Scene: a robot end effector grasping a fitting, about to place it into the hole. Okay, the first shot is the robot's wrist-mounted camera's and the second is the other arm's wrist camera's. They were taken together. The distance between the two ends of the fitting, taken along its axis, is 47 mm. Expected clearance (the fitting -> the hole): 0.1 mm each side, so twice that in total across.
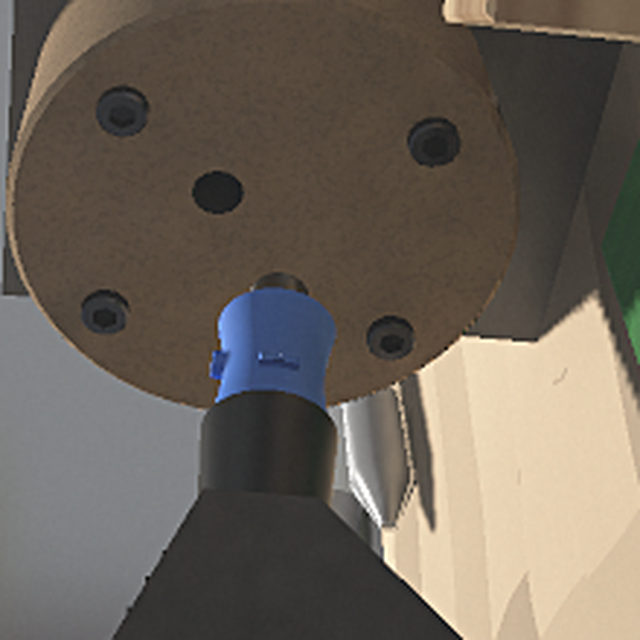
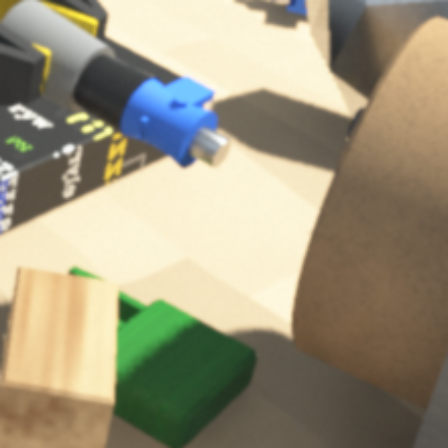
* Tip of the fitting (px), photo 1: (279, 292)
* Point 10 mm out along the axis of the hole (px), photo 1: (217, 243)

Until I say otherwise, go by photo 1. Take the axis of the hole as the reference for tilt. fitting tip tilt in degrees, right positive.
5

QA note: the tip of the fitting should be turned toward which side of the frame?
Left

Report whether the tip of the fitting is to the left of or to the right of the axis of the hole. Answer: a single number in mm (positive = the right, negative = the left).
6.5

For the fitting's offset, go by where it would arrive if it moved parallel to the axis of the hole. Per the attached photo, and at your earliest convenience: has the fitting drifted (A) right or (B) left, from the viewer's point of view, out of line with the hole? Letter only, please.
A

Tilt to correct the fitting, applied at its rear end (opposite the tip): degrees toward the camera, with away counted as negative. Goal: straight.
7°

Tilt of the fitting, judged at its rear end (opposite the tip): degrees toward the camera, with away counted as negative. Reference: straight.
-7°
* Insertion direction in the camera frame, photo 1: [0.00, -0.47, 0.88]
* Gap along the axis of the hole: 23.1 mm

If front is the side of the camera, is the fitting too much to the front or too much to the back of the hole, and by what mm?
Too much to the front, 3.5 mm.

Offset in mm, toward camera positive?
3.5 mm
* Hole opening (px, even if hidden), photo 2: (367, 165)
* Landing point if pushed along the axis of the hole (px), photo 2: (349, 206)
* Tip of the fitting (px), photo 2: (222, 154)
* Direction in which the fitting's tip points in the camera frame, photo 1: [0.08, -0.58, 0.81]
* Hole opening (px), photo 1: (217, 192)
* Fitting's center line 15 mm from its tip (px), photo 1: (271, 411)
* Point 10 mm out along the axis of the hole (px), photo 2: (310, 143)
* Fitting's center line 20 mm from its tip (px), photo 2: (130, 101)
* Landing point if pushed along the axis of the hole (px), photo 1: (273, 166)
